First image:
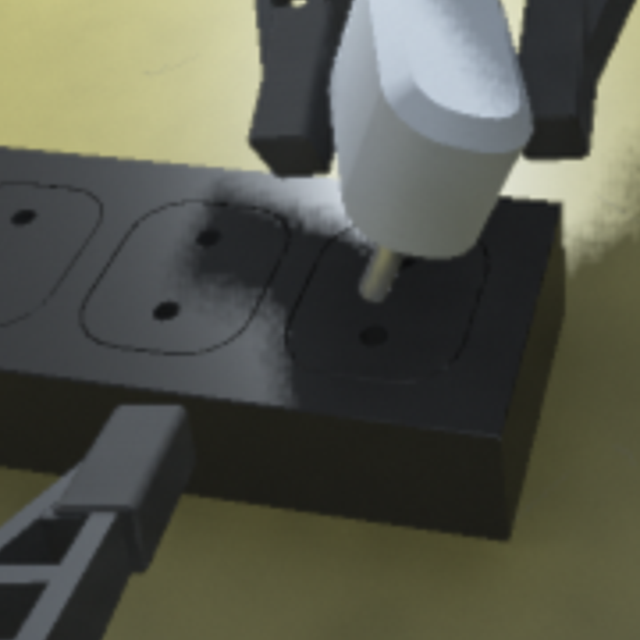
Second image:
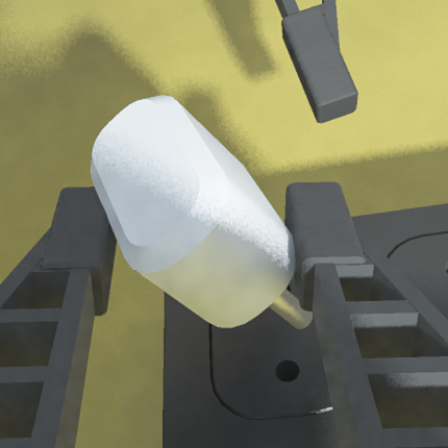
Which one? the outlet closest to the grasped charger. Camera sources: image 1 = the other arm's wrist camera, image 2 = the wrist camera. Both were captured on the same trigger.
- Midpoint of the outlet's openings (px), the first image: (389, 296)
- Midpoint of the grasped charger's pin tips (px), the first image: (366, 246)
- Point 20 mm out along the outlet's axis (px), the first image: (372, 203)
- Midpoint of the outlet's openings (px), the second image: (283, 329)
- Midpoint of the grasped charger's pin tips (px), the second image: (282, 286)
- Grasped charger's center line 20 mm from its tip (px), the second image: (223, 236)
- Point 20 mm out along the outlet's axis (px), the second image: (270, 273)
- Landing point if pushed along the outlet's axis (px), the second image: (290, 320)
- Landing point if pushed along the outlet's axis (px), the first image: (377, 303)
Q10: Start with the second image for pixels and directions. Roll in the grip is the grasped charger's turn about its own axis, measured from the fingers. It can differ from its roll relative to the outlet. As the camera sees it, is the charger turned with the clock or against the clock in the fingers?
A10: against
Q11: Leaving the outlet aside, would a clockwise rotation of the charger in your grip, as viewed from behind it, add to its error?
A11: No
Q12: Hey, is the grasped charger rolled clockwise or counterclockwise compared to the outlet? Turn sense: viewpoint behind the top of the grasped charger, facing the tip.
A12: Counterclockwise
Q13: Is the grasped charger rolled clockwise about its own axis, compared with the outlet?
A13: No
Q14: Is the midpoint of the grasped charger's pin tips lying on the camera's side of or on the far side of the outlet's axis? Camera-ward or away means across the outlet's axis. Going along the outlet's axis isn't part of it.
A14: Far side
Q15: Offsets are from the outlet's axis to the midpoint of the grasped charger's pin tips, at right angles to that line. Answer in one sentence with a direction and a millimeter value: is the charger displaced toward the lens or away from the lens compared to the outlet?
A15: It is displaced 1.7 mm away from the lens.
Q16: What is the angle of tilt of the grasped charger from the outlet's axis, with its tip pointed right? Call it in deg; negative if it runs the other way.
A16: 25
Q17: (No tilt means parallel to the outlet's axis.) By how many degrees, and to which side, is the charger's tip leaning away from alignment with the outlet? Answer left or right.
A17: 25 degrees, right
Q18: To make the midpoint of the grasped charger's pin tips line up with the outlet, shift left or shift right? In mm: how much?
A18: 1.7 mm left
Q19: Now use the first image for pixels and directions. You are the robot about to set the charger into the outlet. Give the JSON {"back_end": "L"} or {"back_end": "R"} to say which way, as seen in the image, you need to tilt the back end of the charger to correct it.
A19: {"back_end": "L"}
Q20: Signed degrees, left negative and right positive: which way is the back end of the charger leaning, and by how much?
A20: +23°
